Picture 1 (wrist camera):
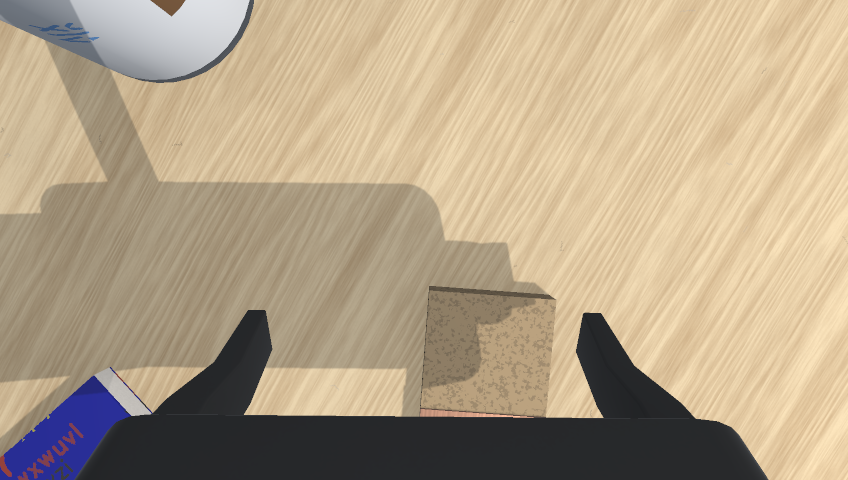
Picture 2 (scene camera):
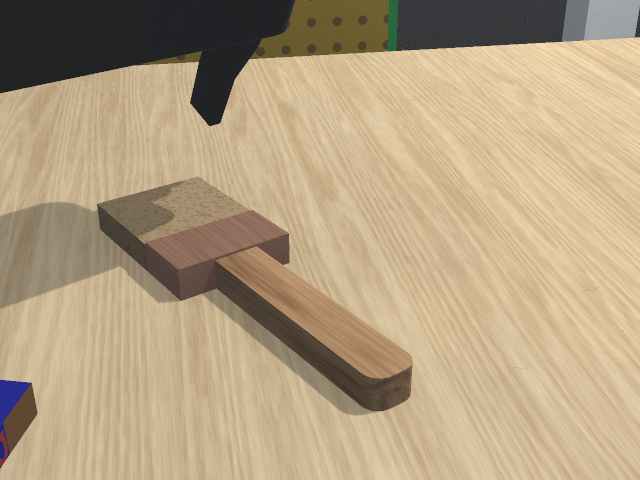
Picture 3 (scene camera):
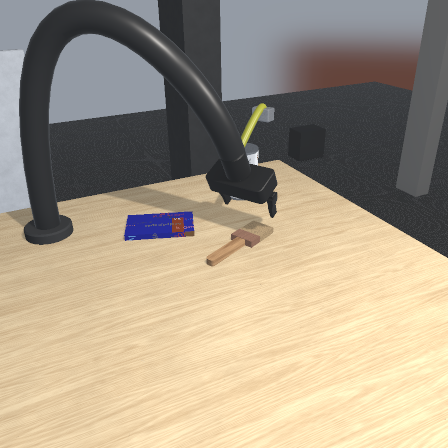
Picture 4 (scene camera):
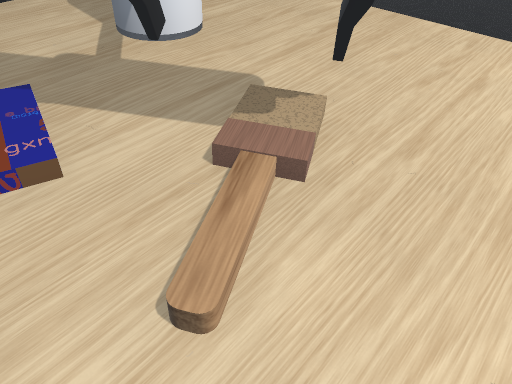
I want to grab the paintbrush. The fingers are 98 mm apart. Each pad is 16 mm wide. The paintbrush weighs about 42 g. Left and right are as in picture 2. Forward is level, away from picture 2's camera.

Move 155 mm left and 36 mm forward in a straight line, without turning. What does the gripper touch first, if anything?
The can
